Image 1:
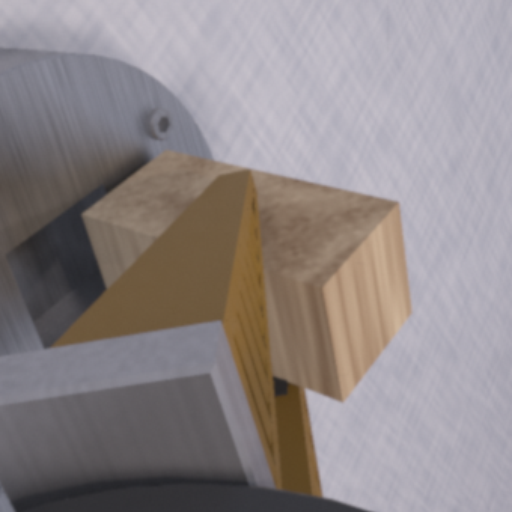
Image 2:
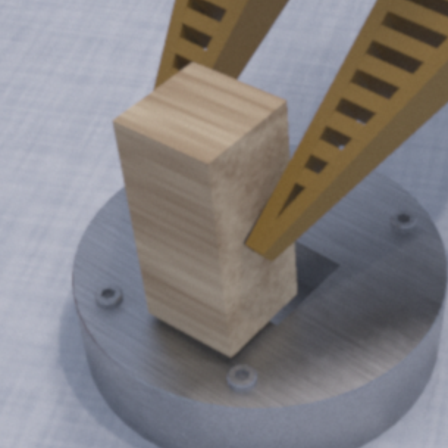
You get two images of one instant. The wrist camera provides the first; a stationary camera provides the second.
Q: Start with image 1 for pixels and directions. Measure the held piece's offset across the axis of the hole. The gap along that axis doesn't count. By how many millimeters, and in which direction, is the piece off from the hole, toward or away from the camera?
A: 11.4 mm away from the camera
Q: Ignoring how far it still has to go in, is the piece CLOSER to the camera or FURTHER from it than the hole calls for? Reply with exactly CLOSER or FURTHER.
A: FURTHER
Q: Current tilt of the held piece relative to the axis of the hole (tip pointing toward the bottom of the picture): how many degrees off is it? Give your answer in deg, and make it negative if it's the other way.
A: -2.2
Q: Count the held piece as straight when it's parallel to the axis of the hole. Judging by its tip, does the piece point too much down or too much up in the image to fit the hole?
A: up
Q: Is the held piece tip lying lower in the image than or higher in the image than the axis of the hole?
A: higher
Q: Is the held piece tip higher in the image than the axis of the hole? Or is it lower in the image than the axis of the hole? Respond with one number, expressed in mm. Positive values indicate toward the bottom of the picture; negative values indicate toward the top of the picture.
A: -10.5
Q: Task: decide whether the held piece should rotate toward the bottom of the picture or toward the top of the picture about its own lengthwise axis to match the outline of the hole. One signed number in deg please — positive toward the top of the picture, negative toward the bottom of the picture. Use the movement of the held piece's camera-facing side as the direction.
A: 0.9
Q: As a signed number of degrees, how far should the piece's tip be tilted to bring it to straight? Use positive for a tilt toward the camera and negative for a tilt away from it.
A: -2.0°
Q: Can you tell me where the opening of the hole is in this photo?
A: (76, 271)
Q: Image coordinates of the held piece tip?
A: (141, 231)
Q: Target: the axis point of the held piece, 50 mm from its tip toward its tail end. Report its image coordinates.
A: (364, 299)
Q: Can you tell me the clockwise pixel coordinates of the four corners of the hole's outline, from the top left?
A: (4, 254), (102, 183), (138, 286), (50, 362)
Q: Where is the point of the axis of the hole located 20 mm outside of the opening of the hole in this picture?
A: (154, 295)
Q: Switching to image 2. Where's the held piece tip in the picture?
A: (223, 303)
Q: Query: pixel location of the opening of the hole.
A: (268, 271)
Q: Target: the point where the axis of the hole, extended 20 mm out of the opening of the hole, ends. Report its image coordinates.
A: (267, 206)
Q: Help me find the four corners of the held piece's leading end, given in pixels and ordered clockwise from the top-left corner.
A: (148, 312), (215, 253), (296, 293), (231, 357)
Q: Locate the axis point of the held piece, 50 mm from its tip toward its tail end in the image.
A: (200, 115)
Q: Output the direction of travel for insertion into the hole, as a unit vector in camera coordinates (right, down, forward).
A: [-0.01, 0.66, 0.75]
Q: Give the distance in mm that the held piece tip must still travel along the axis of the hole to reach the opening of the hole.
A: 2.0 mm
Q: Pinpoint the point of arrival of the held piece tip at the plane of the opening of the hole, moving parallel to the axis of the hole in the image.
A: (223, 309)
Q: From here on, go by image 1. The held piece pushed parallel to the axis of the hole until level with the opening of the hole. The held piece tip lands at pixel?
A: (133, 229)
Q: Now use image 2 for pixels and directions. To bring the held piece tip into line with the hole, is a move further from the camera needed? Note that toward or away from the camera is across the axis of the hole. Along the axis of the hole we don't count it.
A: yes
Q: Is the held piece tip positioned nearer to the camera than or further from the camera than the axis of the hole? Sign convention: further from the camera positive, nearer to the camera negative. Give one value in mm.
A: -11.3
